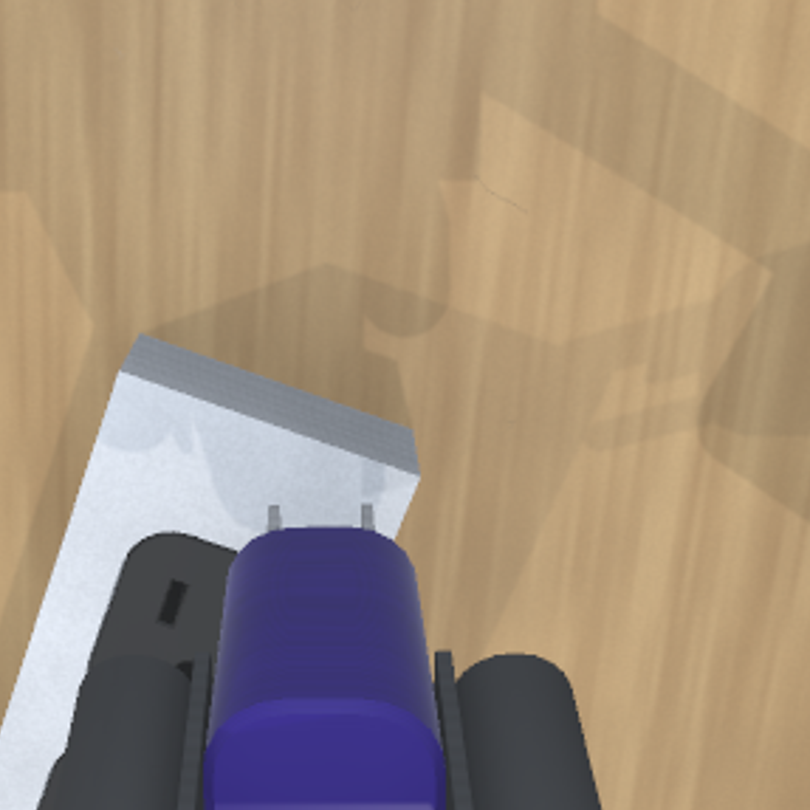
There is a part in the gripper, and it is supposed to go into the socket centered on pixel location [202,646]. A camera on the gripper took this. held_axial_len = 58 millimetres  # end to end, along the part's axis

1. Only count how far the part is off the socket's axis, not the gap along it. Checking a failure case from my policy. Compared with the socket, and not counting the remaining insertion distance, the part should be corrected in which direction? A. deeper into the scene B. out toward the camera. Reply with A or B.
A
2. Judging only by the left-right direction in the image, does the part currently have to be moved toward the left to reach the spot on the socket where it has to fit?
Yes
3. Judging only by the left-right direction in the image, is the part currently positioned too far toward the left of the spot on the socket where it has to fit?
No
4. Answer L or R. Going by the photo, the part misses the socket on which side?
R
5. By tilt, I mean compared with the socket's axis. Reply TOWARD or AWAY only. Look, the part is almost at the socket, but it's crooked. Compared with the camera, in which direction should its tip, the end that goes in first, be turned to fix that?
AWAY
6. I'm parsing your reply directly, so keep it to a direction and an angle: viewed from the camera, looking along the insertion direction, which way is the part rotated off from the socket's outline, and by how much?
counterclockwise 21°
